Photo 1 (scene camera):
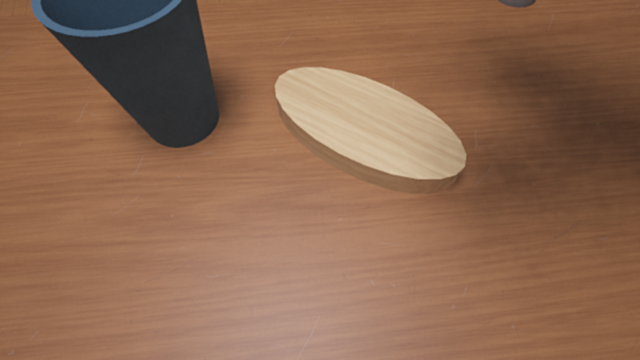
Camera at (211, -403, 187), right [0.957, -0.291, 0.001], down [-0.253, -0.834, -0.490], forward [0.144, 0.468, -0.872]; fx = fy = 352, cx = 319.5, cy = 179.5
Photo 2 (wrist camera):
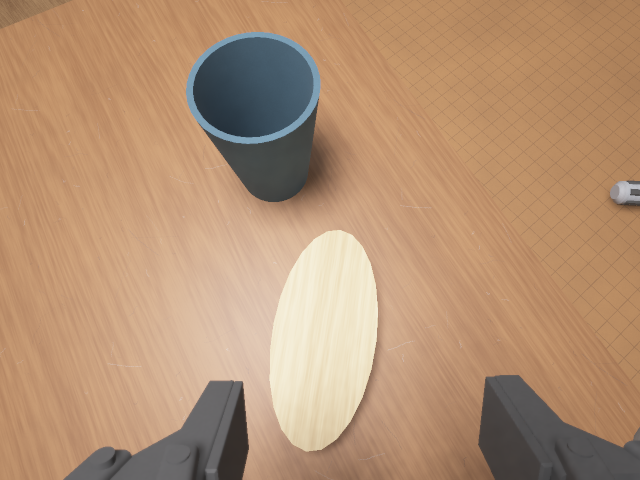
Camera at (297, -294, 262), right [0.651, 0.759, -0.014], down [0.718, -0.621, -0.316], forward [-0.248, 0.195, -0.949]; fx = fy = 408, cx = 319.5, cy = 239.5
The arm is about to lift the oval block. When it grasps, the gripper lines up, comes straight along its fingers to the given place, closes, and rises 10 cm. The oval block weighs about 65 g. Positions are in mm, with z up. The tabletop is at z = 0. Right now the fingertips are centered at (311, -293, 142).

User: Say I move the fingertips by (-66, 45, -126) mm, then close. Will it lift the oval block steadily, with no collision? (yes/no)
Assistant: yes
